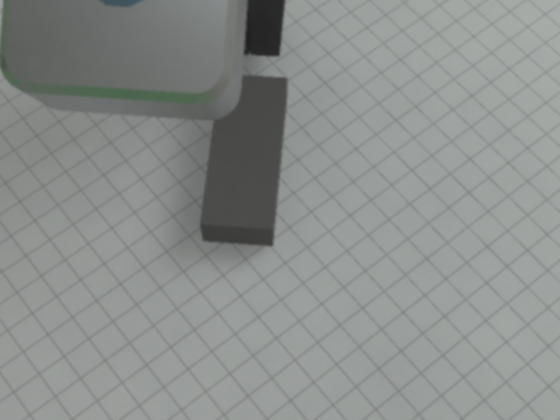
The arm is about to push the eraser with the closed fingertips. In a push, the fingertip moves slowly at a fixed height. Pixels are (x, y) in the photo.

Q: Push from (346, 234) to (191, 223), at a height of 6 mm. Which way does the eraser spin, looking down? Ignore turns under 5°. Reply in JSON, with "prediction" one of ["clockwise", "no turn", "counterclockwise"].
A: {"prediction": "clockwise"}
